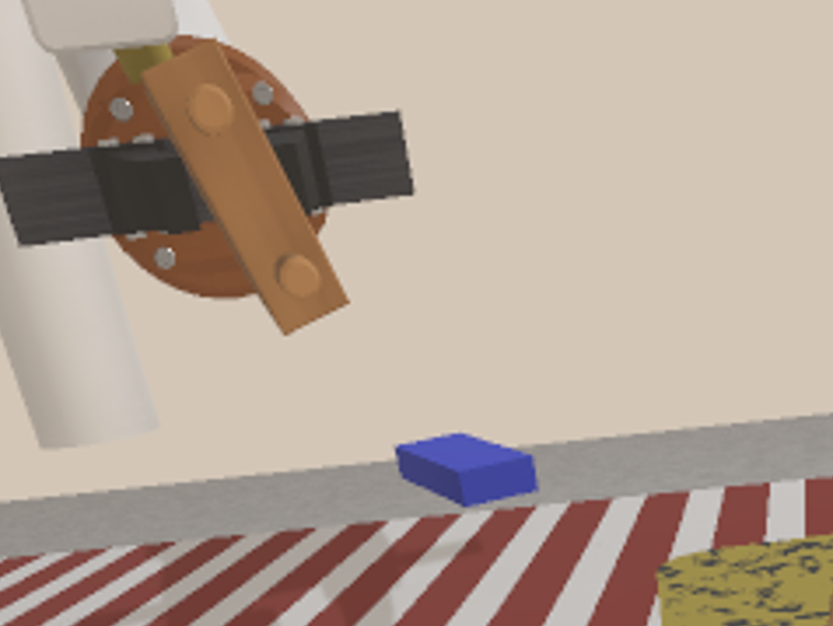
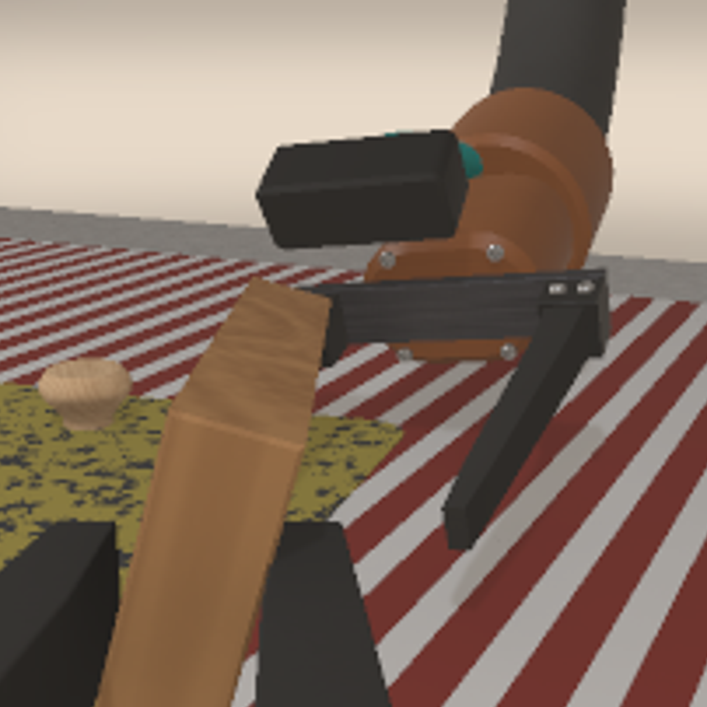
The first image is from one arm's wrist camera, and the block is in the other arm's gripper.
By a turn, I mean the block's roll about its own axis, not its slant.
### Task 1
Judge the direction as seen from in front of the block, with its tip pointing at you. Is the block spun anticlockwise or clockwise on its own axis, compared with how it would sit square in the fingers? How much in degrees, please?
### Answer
anticlockwise, 16.3 degrees

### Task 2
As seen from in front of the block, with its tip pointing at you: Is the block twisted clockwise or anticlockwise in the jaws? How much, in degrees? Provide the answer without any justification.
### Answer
anticlockwise, 16.3 degrees

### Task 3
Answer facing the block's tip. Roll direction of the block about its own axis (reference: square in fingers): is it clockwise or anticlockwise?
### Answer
anticlockwise
